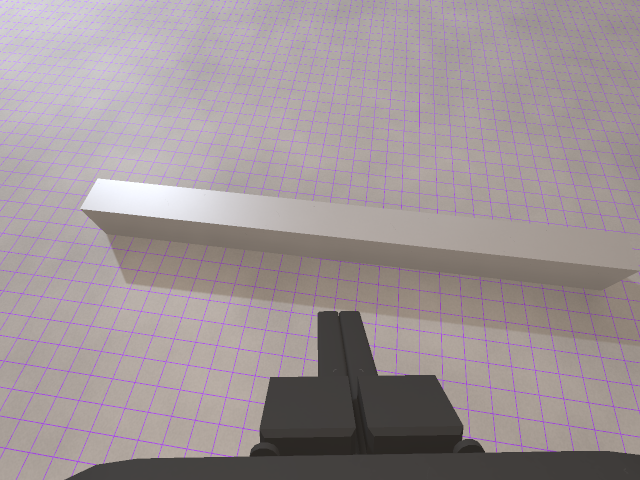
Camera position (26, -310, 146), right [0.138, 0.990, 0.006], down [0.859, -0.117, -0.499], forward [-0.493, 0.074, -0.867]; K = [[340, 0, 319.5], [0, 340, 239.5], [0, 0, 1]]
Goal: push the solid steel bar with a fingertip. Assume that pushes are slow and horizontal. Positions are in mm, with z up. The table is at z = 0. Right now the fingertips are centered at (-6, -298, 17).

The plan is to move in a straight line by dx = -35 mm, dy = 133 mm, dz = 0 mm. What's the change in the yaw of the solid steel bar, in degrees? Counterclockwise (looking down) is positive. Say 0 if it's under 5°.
11

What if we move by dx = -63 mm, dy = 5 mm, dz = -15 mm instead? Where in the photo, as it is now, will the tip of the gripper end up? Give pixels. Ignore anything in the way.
(325, 216)

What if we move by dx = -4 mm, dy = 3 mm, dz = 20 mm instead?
(347, 305)
